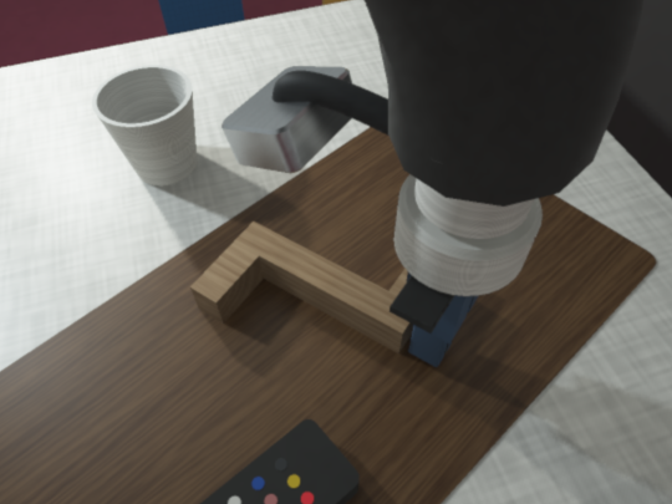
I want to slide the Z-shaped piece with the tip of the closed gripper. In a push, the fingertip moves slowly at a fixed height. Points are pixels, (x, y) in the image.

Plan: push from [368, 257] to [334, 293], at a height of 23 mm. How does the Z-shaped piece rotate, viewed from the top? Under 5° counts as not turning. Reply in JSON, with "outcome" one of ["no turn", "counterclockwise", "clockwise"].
{"outcome": "clockwise"}
